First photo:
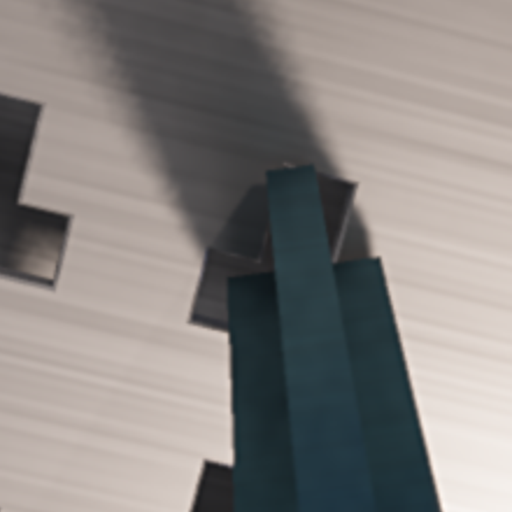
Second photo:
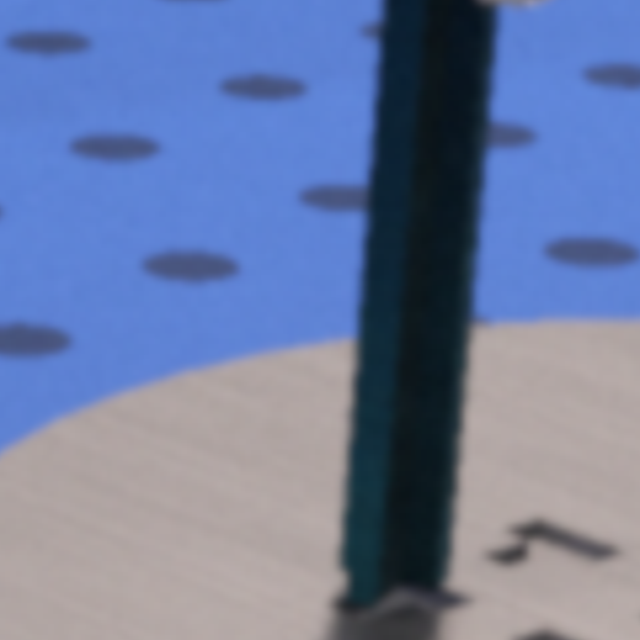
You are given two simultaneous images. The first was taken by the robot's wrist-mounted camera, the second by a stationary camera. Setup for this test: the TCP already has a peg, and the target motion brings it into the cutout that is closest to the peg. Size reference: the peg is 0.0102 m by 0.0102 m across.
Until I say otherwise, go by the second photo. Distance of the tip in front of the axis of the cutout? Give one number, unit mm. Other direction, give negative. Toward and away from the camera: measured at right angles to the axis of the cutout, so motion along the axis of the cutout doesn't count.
+1.3
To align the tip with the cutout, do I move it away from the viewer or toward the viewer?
away
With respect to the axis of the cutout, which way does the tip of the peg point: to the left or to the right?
left
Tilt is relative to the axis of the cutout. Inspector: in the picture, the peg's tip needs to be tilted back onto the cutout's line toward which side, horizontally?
Right
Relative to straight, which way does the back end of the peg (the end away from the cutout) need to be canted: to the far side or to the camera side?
Far side
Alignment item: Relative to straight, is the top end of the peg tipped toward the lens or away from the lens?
The top end is tipped 2° toward the lens.
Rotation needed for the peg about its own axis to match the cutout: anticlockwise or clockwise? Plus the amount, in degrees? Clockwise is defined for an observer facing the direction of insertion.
clockwise, 23 degrees
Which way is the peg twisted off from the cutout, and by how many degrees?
Counterclockwise, 23°
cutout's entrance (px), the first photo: (297, 259)
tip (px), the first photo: (300, 241)
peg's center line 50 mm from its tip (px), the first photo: (335, 499)
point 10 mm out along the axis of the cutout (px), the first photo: (309, 302)
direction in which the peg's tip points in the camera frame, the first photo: [-0.04, -0.33, 0.94]
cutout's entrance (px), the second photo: (388, 597)
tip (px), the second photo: (380, 590)
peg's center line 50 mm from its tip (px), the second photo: (420, 96)
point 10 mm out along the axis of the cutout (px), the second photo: (393, 500)
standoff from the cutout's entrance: 1.2 mm
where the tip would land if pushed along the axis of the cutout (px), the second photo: (379, 601)
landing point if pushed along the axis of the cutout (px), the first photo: (298, 236)
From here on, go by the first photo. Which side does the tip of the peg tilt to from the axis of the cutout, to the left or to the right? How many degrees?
right, 2 degrees
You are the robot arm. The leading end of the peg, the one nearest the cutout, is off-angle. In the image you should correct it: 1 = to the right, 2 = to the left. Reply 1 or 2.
2
